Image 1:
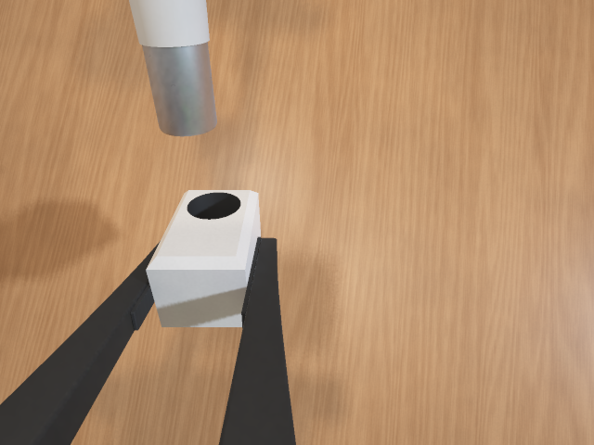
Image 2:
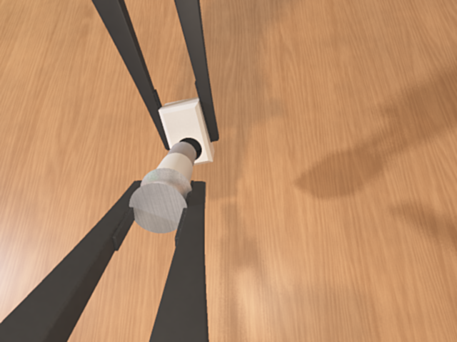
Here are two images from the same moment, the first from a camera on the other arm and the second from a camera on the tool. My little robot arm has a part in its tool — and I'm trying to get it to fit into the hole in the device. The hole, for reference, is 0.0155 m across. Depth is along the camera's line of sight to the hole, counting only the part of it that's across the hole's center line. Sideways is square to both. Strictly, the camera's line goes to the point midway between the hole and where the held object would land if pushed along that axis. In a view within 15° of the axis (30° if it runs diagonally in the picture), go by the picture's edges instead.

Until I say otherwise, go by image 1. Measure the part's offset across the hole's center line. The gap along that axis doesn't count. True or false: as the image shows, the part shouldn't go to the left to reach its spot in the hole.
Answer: True
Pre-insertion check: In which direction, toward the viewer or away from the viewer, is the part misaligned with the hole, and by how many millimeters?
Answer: Toward the viewer, 5.8 mm
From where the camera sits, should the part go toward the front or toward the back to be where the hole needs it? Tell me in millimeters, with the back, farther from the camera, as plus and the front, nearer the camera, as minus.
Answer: +5.8 mm
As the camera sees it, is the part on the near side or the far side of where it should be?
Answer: the near side
